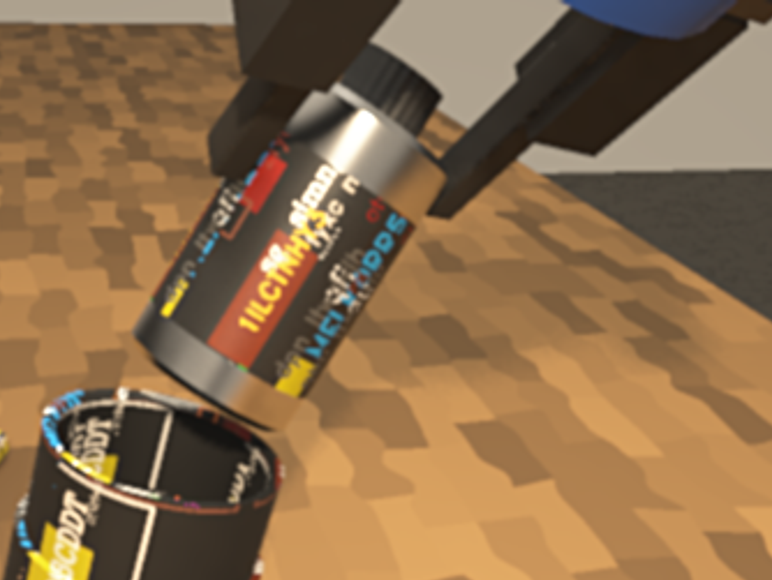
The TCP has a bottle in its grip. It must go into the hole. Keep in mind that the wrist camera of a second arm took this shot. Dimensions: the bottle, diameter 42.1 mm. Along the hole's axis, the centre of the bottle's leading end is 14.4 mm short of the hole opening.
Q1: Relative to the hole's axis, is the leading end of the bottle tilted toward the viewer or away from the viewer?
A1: Toward

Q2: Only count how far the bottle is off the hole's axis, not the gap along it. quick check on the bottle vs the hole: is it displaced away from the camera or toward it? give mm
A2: away from the camera, 5.2 mm

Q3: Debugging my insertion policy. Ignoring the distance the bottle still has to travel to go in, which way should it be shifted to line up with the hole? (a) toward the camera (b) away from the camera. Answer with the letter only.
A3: a

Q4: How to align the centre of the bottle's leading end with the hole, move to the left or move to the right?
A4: Left

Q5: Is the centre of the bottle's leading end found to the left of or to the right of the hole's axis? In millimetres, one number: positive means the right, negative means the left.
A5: +5.5
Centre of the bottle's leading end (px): (205, 386)
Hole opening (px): (166, 443)
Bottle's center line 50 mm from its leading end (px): (322, 200)
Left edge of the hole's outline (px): (58, 414)
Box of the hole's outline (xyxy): [56, 393, 270, 499]
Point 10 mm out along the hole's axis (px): (175, 405)
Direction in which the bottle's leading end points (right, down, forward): [-0.55, 0.81, 0.21]
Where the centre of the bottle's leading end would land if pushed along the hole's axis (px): (191, 440)
